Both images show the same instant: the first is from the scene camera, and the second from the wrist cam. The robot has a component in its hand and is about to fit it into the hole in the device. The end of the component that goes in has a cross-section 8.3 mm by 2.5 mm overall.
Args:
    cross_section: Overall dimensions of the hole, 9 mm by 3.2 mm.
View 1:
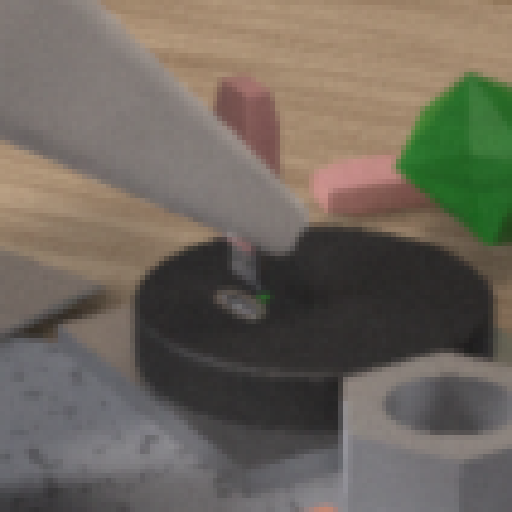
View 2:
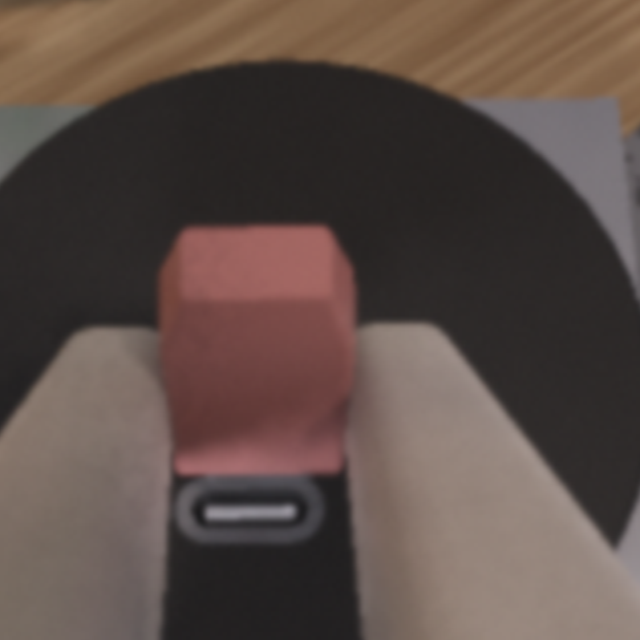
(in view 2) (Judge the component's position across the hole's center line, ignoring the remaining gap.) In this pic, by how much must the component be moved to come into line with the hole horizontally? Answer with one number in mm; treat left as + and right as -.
+0.8 mm
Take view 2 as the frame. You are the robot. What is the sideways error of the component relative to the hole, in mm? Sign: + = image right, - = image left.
+0.8 mm
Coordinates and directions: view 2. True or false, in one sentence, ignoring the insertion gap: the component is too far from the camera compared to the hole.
True, it is too far from the camera.
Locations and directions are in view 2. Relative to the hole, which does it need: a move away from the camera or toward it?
toward
